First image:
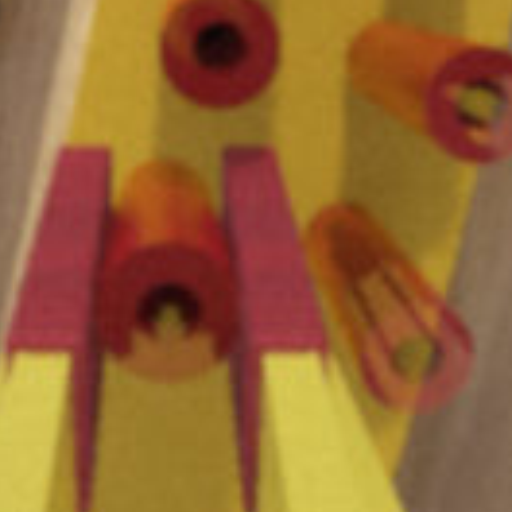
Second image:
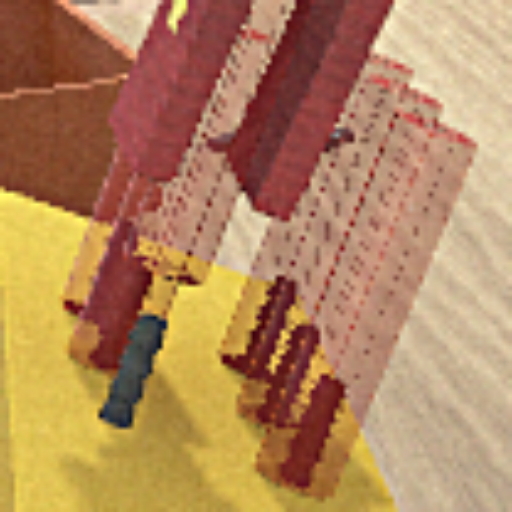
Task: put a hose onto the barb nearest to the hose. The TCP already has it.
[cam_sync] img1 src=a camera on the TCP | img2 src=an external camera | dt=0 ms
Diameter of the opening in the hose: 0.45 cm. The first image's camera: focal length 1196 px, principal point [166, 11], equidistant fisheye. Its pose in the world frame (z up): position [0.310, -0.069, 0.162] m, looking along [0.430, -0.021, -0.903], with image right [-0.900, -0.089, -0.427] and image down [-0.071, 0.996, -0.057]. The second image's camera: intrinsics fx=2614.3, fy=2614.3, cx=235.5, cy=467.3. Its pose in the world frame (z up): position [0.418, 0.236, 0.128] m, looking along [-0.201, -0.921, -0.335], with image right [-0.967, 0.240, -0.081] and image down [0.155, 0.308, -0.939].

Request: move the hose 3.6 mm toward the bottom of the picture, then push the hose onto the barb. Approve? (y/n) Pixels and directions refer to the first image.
Yes. It's already straight, so go ahead.

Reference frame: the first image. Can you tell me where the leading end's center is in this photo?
[164, 204]

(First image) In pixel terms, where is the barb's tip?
[162, 227]

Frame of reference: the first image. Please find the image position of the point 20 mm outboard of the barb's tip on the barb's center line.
[161, 274]

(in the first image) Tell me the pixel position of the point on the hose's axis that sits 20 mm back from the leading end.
[165, 242]

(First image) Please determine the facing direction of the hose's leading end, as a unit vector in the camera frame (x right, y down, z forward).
[-0.01, -0.01, 1.00]

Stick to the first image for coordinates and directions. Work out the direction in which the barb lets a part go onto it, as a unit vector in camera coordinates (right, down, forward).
[0.00, -0.04, 1.00]

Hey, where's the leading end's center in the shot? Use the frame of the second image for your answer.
[162, 269]

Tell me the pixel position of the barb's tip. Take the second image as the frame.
[154, 317]

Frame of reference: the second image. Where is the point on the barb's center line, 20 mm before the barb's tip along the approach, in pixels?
[217, 156]

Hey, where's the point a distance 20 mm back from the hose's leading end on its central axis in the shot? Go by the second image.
[224, 107]

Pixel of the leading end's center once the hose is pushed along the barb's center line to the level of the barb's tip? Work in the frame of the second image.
[148, 307]

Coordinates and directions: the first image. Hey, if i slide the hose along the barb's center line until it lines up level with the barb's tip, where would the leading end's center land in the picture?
[164, 195]
